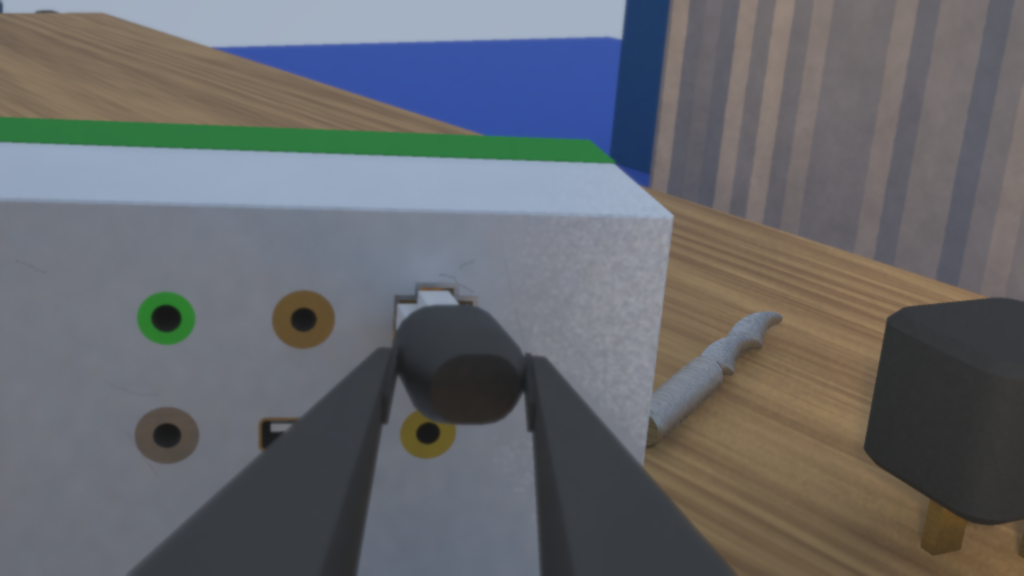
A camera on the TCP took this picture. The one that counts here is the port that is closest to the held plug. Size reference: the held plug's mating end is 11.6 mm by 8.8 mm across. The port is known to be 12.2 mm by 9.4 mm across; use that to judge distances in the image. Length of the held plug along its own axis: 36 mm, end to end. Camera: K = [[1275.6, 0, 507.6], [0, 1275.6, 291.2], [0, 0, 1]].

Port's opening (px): (435, 320)
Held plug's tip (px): (431, 323)
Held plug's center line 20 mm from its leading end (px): (454, 357)
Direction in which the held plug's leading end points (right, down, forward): [-0.22, -0.23, 0.95]
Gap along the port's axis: 0.002 m
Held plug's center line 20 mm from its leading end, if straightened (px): (449, 369)
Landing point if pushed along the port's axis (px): (429, 319)
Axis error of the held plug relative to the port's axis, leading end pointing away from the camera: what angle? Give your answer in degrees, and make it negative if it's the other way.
+5
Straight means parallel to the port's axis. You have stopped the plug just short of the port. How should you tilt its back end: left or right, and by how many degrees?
Left, 4°
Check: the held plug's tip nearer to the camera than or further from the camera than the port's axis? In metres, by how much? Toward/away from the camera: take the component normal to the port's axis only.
0.001 m nearer
